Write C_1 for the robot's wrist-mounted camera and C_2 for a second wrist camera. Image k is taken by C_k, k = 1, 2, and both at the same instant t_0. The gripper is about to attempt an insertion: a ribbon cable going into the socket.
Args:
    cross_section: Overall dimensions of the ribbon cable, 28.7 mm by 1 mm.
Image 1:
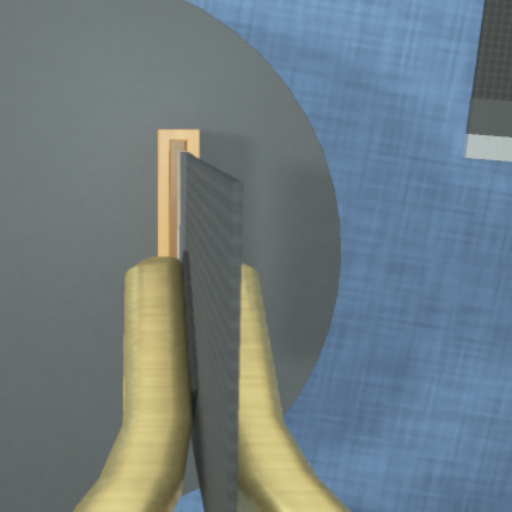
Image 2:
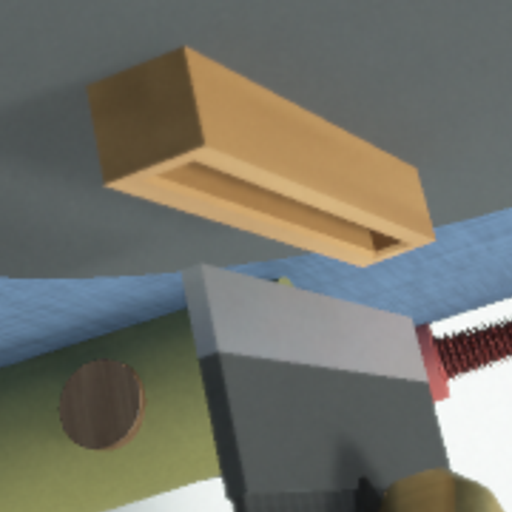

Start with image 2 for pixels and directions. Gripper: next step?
It's lined up and straight, so push it straight in.
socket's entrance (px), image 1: (178, 250)
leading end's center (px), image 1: (181, 260)
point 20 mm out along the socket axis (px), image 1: (192, 289)
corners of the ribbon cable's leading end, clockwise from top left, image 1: (177, 152), (186, 152), (184, 365), (176, 365)
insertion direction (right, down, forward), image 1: [0.00, -0.10, 0.99]
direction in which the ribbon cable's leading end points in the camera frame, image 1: [0.00, -0.11, 0.99]
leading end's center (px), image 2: (314, 298)
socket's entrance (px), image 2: (298, 217)
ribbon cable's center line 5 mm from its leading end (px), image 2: (336, 391)
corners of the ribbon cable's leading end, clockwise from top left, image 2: (182, 271), (202, 263), (410, 317), (395, 322)
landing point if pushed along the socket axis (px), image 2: (295, 216)
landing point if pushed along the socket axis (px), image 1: (178, 253)
